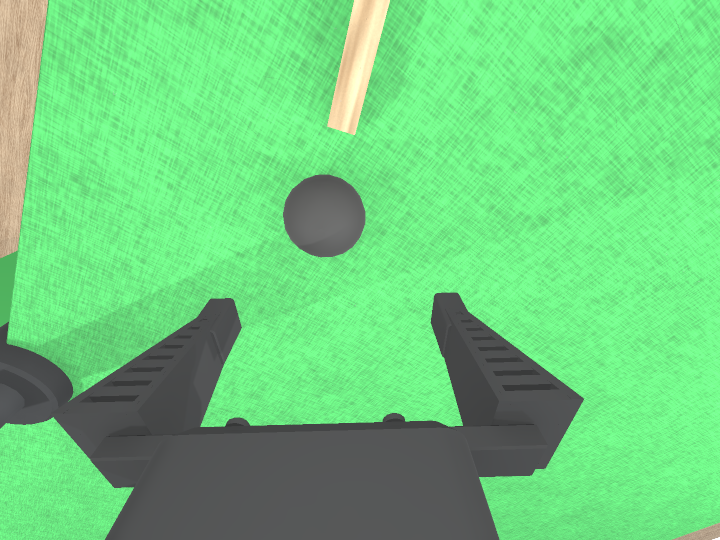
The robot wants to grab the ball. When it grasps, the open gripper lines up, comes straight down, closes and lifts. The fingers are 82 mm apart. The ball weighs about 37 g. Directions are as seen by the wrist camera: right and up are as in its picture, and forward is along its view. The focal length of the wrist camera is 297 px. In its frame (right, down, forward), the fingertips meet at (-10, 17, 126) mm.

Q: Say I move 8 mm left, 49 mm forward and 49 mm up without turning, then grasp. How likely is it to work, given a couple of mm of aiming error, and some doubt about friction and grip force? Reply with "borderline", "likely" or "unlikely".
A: likely

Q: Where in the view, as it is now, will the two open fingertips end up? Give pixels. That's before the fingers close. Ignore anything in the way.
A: (258, 218) and (397, 215)

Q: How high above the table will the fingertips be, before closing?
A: 30 mm
